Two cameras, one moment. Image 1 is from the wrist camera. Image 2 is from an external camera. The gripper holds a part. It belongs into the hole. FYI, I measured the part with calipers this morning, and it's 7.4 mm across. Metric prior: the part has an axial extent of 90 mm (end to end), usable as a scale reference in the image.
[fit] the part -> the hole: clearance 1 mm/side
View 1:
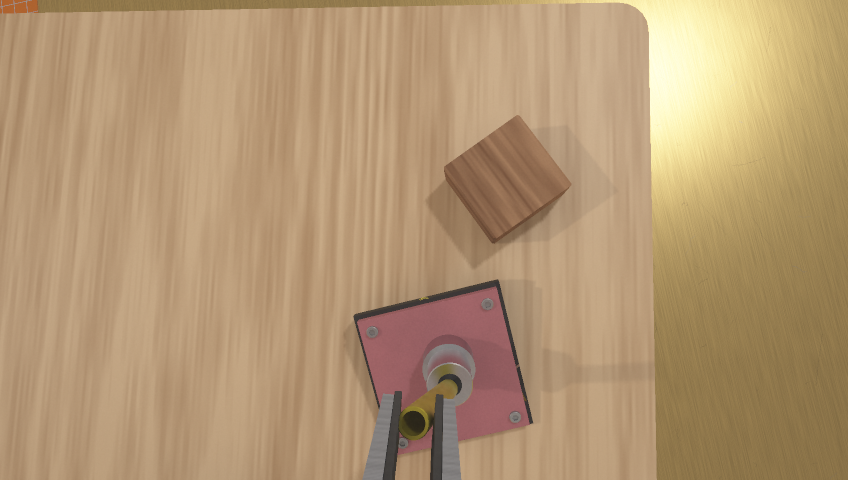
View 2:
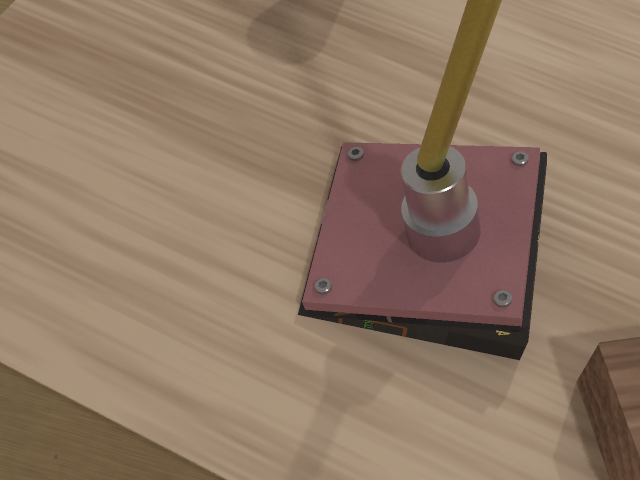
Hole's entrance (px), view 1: (449, 385)
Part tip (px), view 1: (448, 389)
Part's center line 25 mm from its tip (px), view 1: (441, 395)
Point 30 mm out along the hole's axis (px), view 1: (452, 420)
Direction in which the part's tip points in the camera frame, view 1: [0.13, 0.18, 0.98]
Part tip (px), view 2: (429, 161)
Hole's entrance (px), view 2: (432, 167)
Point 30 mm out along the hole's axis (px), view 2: (419, 90)
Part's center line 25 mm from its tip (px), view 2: (450, 99)
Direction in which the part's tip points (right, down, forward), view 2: [-0.12, 0.56, 0.82]
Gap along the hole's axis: 1 mm
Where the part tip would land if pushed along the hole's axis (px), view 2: (430, 164)
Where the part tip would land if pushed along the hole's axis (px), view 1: (447, 387)
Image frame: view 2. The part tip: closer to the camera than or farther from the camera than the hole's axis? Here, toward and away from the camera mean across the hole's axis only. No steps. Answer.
Farther
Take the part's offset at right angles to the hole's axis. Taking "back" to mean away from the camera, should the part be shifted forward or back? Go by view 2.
forward
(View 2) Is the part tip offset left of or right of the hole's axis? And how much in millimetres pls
0 mm
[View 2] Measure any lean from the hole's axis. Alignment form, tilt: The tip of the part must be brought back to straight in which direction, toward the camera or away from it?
The tip must be brought back 3° toward the camera.
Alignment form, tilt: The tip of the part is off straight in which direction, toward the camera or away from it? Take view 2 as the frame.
The tip is off straight by 3° away from the camera.
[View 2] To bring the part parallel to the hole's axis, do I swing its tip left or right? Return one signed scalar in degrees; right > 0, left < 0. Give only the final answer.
18
